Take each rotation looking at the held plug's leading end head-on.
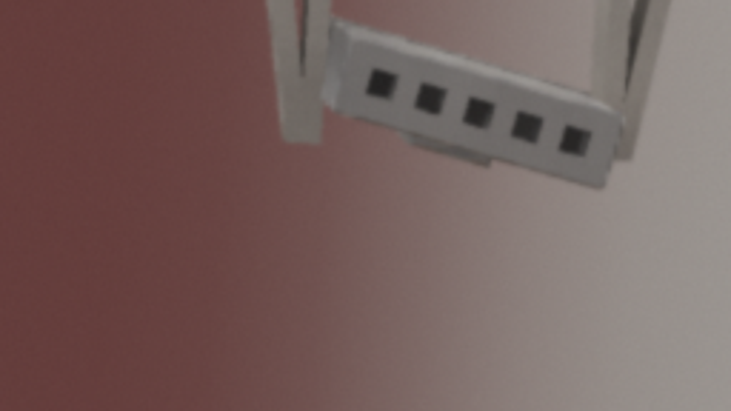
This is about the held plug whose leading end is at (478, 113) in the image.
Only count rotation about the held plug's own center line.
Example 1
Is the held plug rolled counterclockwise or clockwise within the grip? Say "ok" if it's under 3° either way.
Clockwise

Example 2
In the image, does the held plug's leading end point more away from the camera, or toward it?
Toward
